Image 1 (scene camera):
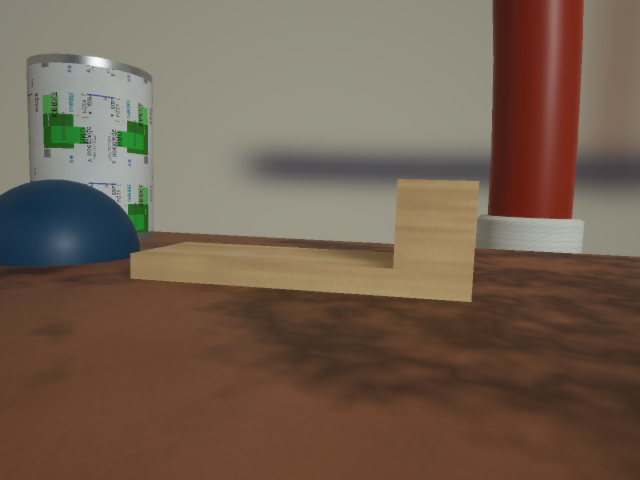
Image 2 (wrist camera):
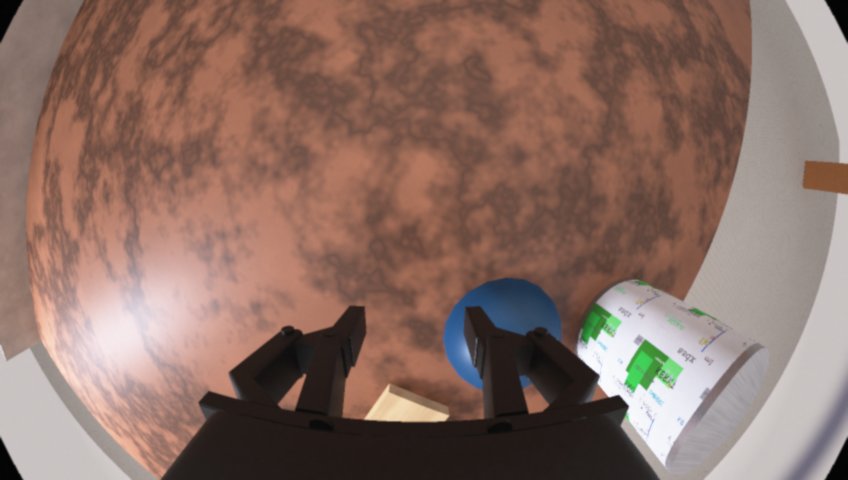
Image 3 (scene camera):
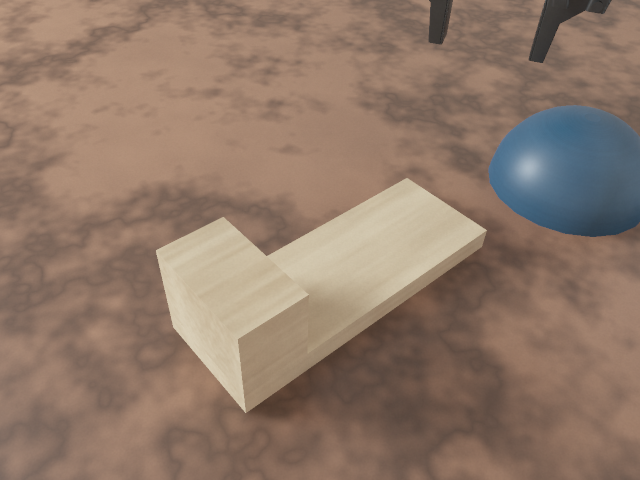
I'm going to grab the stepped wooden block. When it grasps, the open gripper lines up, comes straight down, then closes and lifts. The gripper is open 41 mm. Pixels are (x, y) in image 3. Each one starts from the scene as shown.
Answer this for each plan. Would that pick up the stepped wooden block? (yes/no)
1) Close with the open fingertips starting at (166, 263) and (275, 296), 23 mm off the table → no
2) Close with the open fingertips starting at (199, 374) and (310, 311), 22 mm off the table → yes
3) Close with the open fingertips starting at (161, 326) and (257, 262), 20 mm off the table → yes
